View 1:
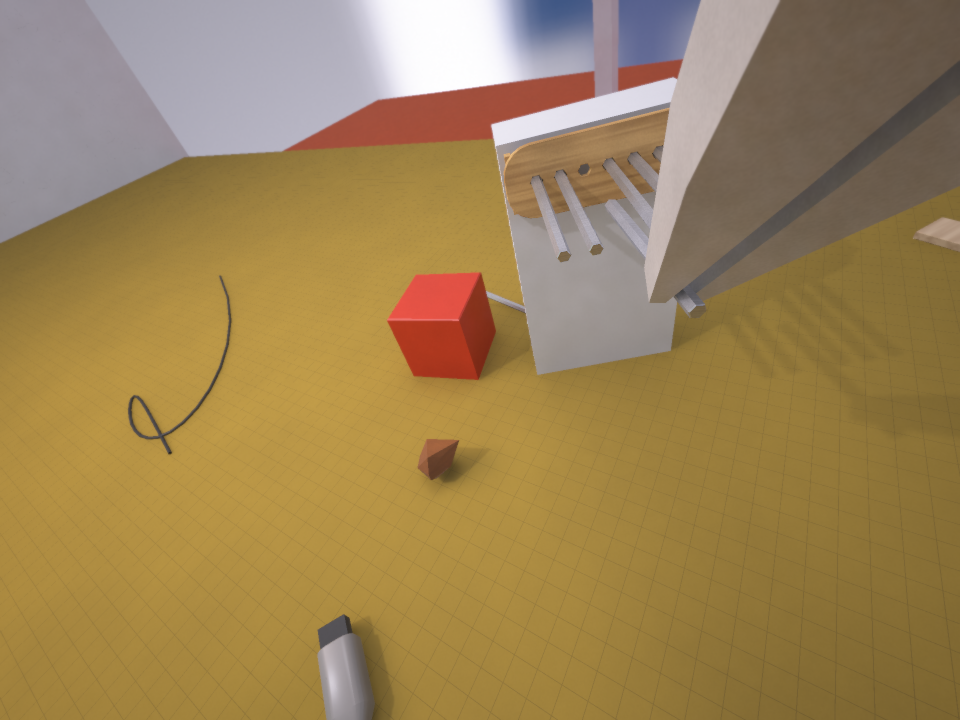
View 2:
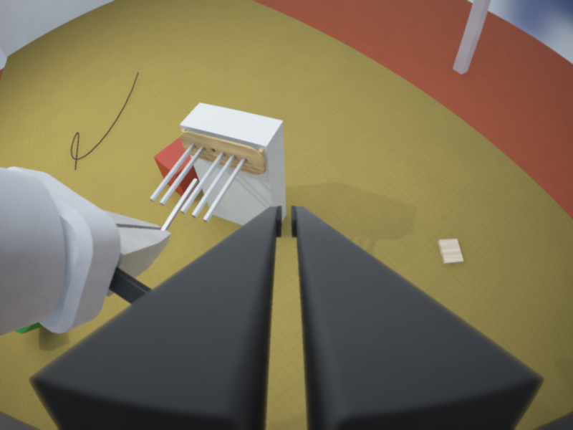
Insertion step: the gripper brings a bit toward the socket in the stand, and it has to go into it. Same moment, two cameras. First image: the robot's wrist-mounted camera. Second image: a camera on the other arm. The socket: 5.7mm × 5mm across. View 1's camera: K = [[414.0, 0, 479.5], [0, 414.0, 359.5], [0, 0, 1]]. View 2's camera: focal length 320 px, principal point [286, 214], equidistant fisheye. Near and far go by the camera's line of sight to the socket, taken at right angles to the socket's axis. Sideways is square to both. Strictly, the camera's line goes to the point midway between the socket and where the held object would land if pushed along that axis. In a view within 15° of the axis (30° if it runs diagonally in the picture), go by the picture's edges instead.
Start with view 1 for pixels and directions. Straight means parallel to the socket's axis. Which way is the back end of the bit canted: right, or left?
It's canted right.
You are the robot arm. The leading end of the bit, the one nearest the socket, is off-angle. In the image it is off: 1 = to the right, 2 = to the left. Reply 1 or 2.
2
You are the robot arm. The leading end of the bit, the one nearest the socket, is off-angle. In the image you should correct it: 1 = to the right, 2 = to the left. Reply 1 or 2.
1
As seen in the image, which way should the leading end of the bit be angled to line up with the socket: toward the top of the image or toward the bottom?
top
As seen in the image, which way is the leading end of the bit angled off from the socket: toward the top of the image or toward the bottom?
bottom
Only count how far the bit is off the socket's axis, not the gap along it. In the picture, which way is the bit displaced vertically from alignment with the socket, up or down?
Down
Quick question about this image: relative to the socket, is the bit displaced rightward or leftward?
It's displaced rightward.
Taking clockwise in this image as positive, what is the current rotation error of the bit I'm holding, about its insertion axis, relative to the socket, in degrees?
+12°
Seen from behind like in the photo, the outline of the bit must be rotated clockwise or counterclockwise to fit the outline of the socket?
counterclockwise
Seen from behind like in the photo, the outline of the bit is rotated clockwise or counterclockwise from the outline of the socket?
clockwise
